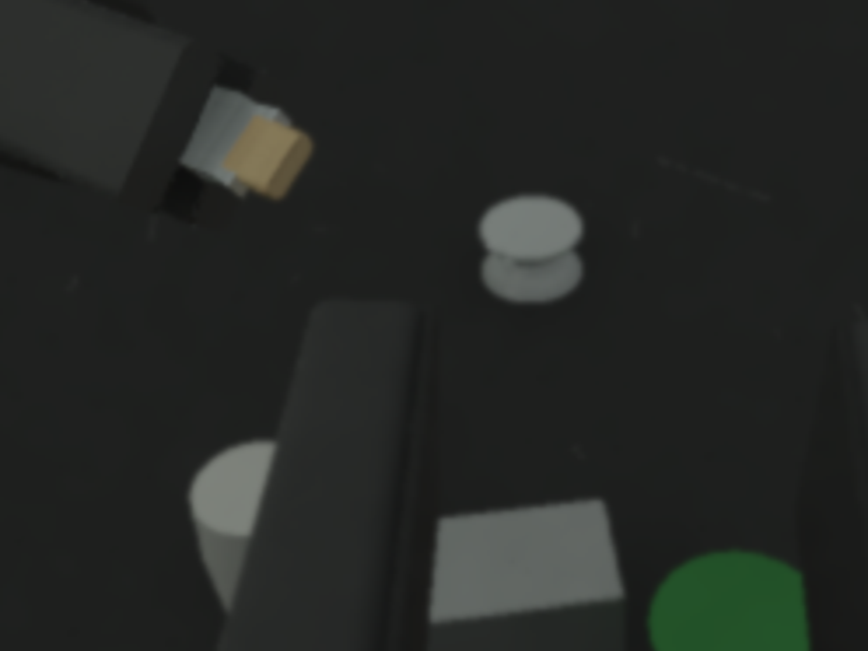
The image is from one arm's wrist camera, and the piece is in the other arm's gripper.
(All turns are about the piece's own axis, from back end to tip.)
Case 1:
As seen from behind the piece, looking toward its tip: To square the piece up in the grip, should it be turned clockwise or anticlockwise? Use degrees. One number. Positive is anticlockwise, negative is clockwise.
-14.2
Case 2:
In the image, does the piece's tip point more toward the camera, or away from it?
Toward
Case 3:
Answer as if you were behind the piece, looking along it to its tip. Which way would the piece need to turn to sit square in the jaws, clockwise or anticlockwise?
Clockwise
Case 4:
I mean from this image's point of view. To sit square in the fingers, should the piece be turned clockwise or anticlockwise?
Anticlockwise
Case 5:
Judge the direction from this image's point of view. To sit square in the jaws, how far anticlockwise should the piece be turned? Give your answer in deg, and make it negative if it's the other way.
14.2
